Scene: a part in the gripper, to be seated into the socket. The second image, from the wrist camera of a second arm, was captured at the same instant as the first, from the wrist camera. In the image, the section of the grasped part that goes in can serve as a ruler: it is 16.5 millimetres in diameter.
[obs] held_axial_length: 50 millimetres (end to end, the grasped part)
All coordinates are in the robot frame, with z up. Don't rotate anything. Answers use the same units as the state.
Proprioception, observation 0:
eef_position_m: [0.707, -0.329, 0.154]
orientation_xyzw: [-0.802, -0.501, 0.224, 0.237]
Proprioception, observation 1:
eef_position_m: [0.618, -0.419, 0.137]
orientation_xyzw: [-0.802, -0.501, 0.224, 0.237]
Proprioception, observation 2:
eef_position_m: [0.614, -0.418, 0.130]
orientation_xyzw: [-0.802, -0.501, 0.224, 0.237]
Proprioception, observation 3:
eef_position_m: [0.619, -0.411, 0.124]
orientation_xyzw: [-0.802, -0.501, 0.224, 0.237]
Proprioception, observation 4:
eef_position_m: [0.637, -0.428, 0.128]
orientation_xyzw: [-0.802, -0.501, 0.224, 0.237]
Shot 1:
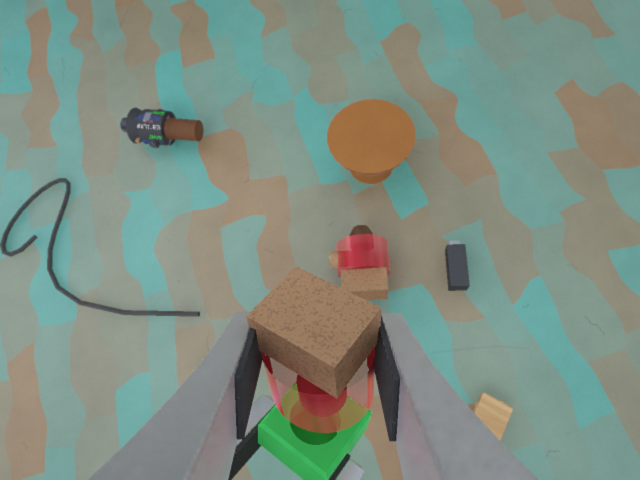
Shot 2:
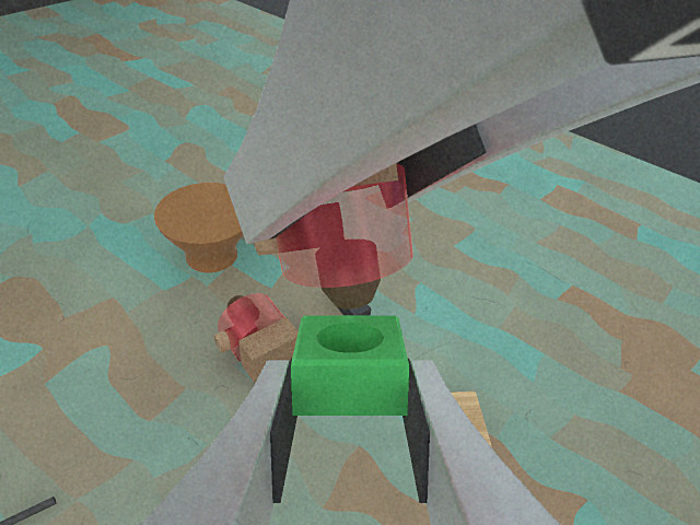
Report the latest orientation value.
[-0.802, -0.501, 0.224, 0.237]
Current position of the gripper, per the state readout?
[0.637, -0.428, 0.128]
